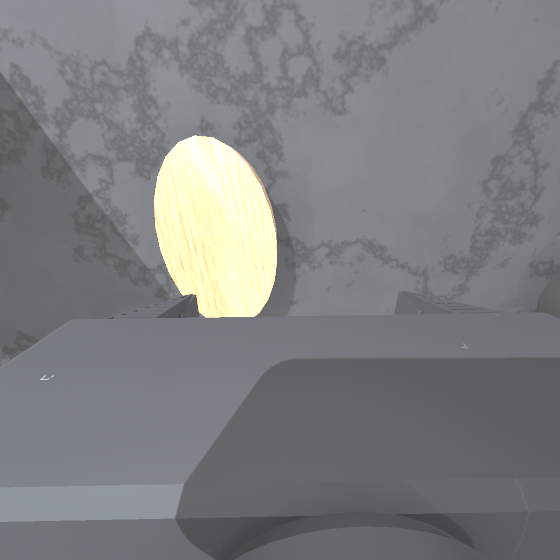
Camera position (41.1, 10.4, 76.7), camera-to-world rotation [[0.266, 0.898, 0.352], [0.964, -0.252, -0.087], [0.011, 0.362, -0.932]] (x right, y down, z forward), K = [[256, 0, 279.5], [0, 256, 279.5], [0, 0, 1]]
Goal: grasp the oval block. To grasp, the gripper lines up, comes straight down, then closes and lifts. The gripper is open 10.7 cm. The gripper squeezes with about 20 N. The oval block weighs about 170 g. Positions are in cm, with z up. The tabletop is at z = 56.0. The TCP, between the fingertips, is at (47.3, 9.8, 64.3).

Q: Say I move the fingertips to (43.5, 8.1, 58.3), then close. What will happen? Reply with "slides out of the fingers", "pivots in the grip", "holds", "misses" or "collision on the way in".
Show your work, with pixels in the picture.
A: Open fingertips: (179, 225) and (330, 223)
Their height above the table: 2.3 cm
Way in: a finger hits the oval block at (174, 237).
Answer: collision on the way in

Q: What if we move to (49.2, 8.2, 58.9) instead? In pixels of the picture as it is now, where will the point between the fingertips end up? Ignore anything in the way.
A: (277, 298)

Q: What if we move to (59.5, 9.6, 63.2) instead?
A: (333, 439)

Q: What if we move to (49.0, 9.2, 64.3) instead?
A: (293, 331)

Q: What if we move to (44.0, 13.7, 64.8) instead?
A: (361, 224)

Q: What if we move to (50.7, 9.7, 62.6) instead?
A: (306, 337)

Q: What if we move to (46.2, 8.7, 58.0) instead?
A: (273, 257)

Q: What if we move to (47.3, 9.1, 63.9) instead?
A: (284, 303)

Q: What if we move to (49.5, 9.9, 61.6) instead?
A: (304, 312)
